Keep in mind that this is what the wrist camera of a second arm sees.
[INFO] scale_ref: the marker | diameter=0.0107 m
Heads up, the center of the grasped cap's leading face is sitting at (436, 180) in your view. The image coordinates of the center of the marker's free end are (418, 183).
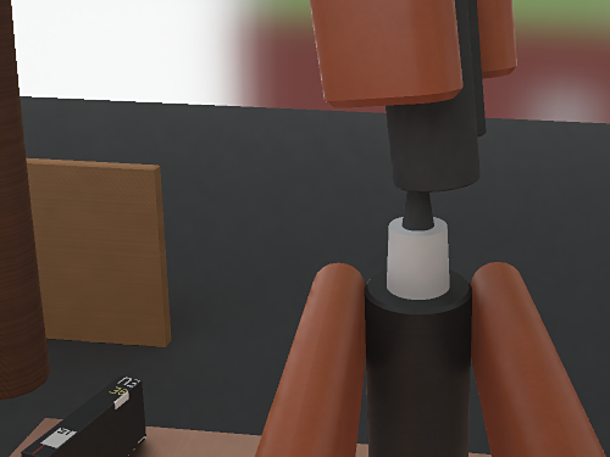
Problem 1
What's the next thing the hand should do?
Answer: Swing the grasped cap's tail end 5 degrees to the right and 2 degrees toward the viewer, pivoting on its leading end. Move the grasped cap 3.0 mm to the left and 1.0 mm away from the viewer. Then push it straight on.
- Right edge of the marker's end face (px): (427, 183)
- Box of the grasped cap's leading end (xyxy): [394, 169, 480, 192]
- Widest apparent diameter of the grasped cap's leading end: 87 px
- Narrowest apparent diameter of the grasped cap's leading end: 22 px
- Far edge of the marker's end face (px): (418, 180)
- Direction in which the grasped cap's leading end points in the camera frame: [0.10, 0.97, 0.24]
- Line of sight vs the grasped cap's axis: 75 degrees
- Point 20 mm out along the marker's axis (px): (417, 58)
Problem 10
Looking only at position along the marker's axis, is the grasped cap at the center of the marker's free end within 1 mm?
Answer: Yes
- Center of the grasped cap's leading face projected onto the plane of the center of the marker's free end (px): (436, 185)
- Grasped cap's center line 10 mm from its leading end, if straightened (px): (437, 119)
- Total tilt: 6 degrees
